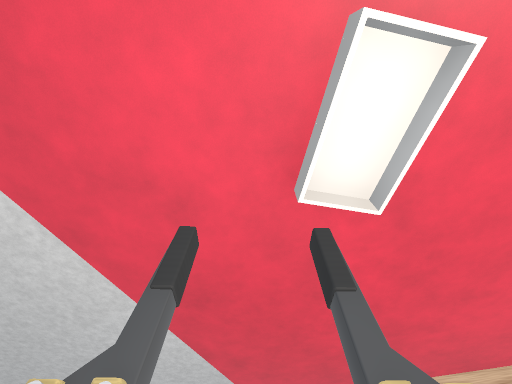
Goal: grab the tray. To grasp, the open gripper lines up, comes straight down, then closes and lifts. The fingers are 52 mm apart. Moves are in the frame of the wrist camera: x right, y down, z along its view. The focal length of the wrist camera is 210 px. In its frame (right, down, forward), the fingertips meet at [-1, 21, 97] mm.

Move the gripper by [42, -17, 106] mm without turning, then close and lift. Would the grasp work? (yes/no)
no

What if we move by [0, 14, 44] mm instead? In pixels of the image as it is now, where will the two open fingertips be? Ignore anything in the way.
[216, 243] and [293, 244]

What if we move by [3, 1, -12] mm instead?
[196, 245] and [324, 247]
